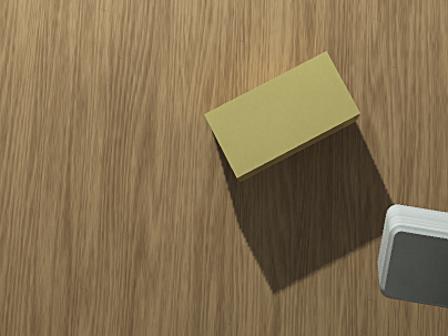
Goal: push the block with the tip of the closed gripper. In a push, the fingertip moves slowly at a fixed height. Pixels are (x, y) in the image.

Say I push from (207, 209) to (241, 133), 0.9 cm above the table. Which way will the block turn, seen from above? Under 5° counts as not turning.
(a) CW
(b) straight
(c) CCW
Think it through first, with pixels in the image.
In the image, it goes mostly up.
The center of mass is at (282, 117).
The push's line passes left of the center of mass.
Pushing up, left of the center of mass, turns it clockwise.
Answer: a
